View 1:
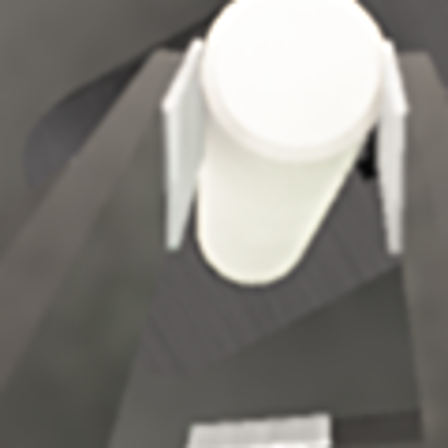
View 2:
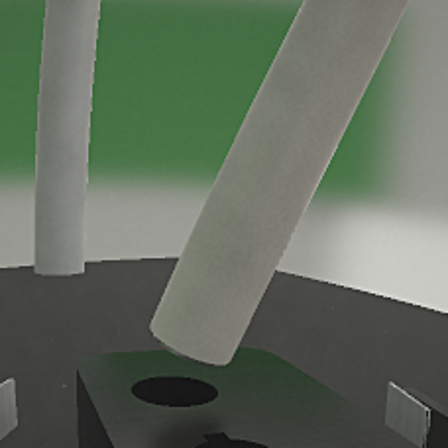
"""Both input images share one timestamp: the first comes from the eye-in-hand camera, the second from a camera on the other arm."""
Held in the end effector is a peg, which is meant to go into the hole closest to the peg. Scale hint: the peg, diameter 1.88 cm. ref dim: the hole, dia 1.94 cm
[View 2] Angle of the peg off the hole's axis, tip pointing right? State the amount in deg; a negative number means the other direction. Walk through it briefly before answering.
Tip at (187, 347)
50 mm back along its center line: (290, 133)
If it were straight, that would be at (202, 111)
The difference has a component of 88.7 px right
At about 5.04 px/mm, that's 88.7 / 5.04 = 17.6 mm
Its rear end leans asin(17.6 / 50) = 21° that way, so its tip points left
So: -21
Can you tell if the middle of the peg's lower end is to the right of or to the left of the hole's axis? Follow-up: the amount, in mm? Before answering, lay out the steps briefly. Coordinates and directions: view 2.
Tip at (187, 347), hole at (174, 390)
Gap along the axis ≈ 10.2 mm
Pushed straight in, it lands at (185, 391)
Its miss has a component of 10.9 px right
Scale that way ≈ 4.52 px/mm
Offset = 10.9 / 4.52 = 2.4 mm
So: right, 2.4 mm
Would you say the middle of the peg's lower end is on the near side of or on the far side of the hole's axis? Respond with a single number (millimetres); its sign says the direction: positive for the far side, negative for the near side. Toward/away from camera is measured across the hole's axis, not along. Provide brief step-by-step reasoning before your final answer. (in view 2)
Tip at (187, 347), hole at (174, 390)
Gap along the axis ≈ 10.2 mm
Pushed straight in, it lands at (185, 391)
Its miss has a component of 1.0 px to the near side
Scale that way ≈ 1.57 px/mm
Offset = 1.0 / 1.57 = 0.6 mm
So: -0.6
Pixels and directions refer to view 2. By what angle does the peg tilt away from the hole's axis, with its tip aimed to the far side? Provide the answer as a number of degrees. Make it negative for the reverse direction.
+3
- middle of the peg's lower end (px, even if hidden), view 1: (252, 231)
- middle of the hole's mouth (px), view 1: (248, 233)
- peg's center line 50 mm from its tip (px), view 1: (268, 173)
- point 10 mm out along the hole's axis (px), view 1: (250, 244)
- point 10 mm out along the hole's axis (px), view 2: (176, 347)
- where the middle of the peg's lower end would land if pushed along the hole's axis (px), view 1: (249, 220)
